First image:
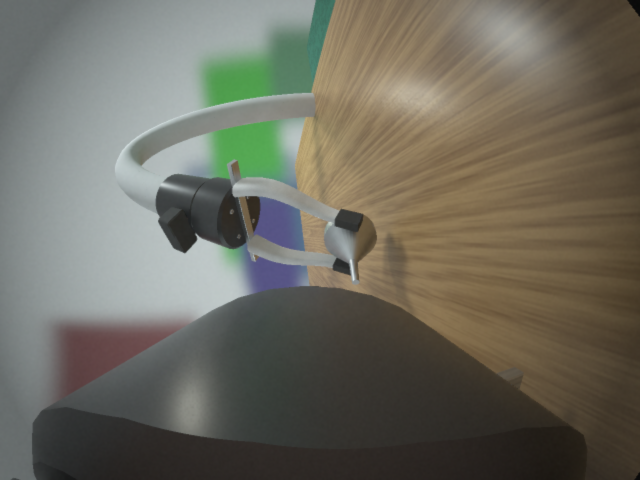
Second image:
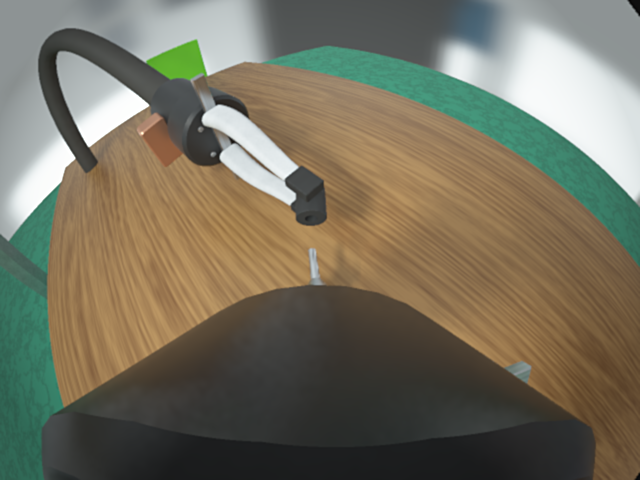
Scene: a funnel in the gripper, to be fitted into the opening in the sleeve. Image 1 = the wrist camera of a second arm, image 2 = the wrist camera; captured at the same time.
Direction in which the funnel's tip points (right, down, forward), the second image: [-0.12, -0.92, 0.37]
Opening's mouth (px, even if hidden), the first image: (314, 293)
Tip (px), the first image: (355, 282)
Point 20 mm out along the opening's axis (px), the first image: (314, 273)
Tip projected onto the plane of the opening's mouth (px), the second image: (311, 239)
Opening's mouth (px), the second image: (311, 218)
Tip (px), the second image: (311, 249)
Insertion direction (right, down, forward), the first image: [0.01, 0.69, -0.72]
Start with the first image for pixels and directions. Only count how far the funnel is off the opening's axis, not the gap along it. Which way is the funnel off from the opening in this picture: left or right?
right
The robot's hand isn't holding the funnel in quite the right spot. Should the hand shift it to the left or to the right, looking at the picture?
It should shift it to the left.
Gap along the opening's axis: 0.9 cm
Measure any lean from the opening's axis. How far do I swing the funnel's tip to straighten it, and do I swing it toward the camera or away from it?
4.9°, away from the camera
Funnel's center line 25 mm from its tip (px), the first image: (353, 260)
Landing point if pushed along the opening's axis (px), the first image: (357, 291)
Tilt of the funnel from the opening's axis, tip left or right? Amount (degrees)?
2.1° left
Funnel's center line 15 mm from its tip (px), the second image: (314, 268)
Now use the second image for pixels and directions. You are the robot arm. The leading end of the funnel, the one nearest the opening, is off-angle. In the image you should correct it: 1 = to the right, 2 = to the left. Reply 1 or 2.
1
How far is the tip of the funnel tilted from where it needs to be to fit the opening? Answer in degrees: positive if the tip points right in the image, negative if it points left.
-4.8°
